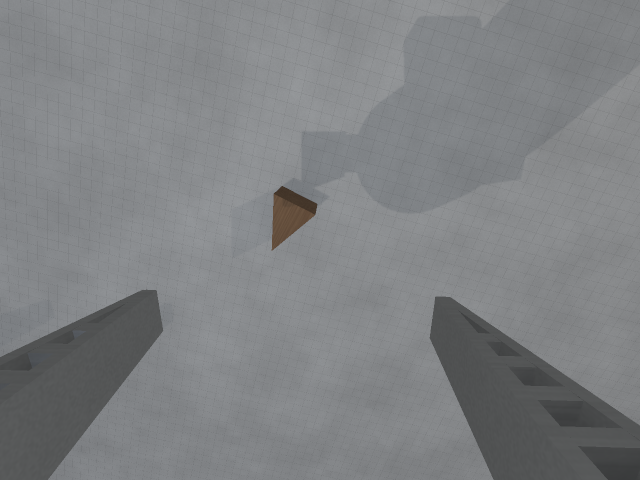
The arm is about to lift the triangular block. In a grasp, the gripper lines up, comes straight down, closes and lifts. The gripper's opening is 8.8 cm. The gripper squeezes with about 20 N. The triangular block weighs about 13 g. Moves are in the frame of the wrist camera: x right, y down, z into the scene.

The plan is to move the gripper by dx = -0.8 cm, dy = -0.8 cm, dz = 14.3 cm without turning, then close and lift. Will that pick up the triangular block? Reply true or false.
false
